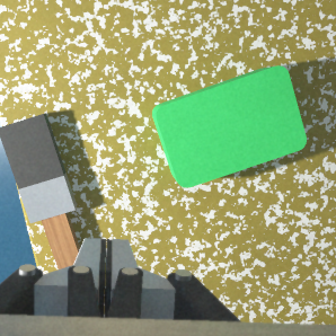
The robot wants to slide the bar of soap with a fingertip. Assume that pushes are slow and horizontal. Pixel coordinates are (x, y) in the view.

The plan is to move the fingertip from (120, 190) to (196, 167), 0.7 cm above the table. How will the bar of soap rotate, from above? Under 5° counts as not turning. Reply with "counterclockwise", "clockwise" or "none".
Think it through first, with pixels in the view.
In the view, it goes mostly right.
The center of mass is at (226, 126).
The push's line passes below the center of mass.
Pushing right, below the center of mass, turns it counterclockwise.
Answer: counterclockwise
